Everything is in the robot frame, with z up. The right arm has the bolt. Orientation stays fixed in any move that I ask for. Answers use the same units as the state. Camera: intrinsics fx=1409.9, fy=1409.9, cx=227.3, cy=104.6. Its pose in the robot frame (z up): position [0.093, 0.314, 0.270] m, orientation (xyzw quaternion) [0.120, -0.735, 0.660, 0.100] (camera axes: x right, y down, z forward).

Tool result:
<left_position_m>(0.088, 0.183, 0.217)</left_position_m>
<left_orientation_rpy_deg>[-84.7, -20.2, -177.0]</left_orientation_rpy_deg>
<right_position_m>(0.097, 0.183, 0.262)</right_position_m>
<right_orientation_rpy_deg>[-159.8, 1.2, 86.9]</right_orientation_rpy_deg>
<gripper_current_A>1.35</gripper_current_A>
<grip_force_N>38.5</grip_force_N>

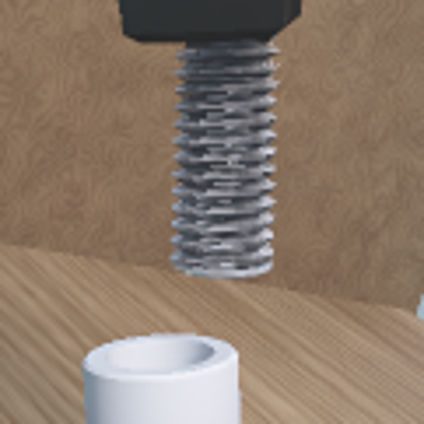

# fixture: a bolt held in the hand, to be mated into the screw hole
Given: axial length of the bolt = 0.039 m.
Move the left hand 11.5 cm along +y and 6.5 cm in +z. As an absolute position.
(0.088, 0.298, 0.282)
